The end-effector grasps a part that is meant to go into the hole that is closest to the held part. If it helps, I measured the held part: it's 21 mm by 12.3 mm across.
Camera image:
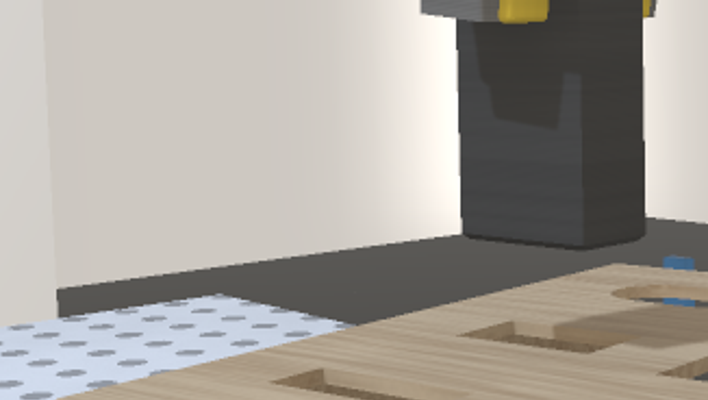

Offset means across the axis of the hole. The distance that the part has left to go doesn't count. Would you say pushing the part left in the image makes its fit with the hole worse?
No

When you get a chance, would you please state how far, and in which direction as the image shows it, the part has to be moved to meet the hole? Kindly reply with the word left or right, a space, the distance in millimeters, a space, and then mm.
left 0.8 mm

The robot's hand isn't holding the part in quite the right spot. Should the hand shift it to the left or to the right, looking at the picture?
It should shift it to the left.

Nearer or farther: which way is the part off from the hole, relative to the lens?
Nearer

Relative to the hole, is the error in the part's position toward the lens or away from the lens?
Toward the lens

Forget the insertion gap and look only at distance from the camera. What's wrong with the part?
Too close to the camera.
